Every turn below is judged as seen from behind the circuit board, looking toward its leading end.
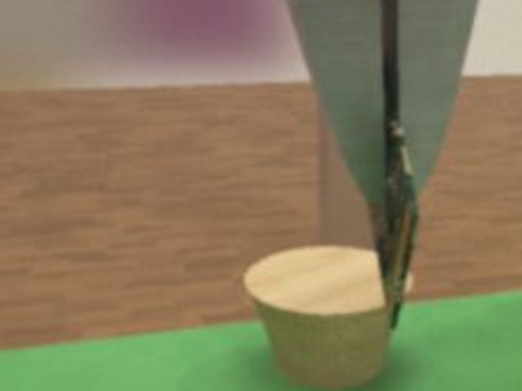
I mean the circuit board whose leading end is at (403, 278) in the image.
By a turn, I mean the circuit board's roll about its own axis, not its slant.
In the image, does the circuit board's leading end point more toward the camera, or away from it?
toward

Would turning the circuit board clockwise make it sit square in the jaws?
yes
